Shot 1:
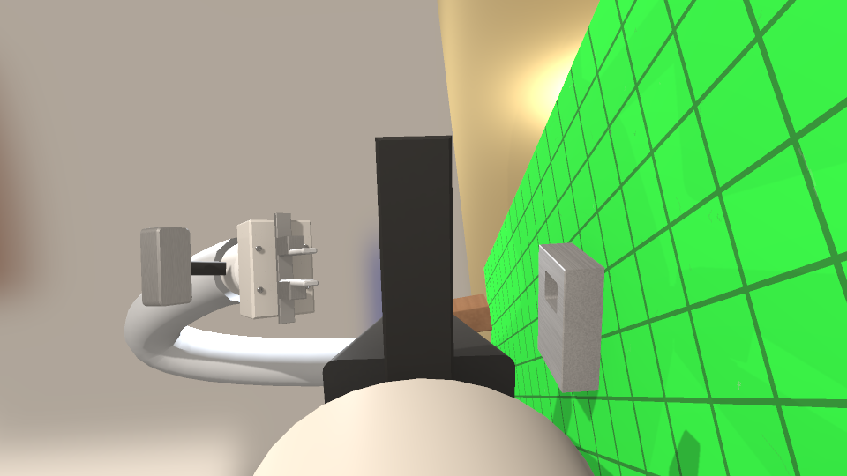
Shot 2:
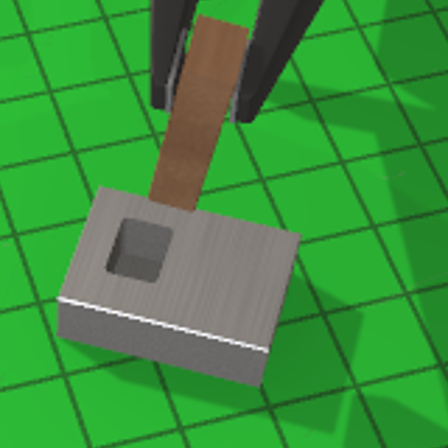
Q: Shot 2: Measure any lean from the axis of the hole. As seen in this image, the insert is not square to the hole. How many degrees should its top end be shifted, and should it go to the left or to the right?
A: 7 degrees, to the left
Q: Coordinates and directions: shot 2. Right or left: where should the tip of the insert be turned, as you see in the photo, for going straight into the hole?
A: right
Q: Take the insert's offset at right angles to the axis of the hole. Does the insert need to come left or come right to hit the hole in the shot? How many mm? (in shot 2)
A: Left, 6.3 mm
